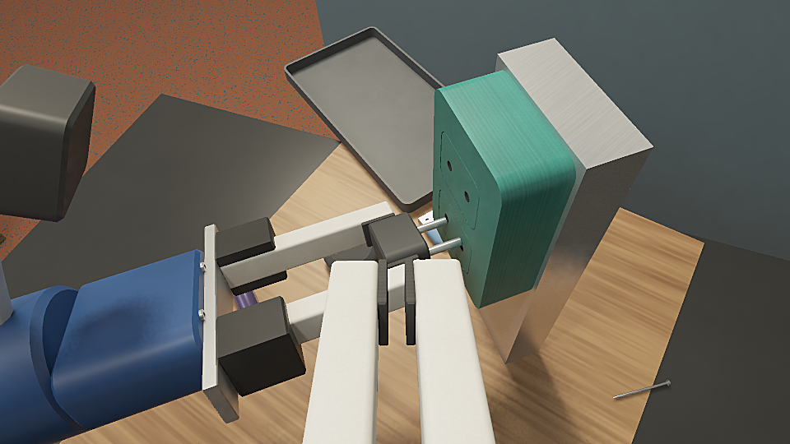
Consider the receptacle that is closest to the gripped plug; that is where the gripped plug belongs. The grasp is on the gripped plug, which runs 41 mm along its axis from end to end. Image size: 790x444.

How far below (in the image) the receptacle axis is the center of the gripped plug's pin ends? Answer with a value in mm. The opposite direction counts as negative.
-0.7
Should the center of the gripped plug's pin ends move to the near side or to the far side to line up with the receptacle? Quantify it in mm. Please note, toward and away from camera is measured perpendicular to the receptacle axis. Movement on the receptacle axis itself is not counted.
1.0 mm to the far side
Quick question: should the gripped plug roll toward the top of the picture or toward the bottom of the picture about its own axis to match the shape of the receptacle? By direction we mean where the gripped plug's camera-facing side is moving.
down
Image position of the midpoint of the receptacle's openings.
[453, 232]
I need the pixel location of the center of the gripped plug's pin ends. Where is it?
[453, 230]
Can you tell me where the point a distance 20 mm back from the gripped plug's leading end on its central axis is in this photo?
[417, 242]
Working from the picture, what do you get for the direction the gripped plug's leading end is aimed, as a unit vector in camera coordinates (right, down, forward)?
[0.94, -0.31, 0.15]
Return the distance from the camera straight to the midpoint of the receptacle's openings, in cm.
25.4 cm
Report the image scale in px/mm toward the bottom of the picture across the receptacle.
1.9
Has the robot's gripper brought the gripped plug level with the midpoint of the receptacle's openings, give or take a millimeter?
yes
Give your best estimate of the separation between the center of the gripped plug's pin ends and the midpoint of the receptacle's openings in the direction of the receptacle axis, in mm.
0.1
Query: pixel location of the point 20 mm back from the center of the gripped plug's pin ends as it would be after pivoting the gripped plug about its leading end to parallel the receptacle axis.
[417, 242]
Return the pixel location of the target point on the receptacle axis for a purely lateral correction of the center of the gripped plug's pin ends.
[453, 232]
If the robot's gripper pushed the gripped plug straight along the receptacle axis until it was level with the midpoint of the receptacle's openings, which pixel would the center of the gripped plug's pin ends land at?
[453, 230]
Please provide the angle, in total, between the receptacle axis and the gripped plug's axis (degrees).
0.0
